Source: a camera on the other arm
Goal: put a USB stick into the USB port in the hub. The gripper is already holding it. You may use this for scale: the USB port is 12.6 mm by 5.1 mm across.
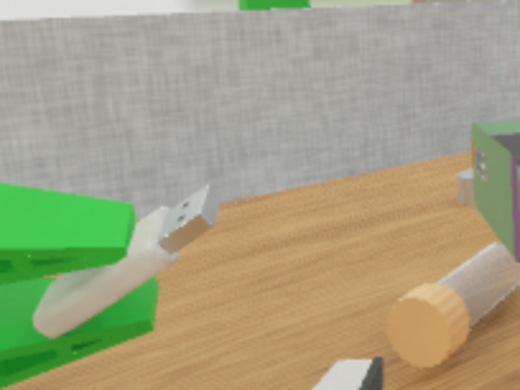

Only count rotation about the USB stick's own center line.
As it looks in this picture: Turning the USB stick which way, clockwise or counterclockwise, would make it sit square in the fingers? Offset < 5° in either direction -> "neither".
Counterclockwise
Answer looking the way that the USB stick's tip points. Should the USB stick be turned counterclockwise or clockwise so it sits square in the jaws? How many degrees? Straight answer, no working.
Clockwise, 14°
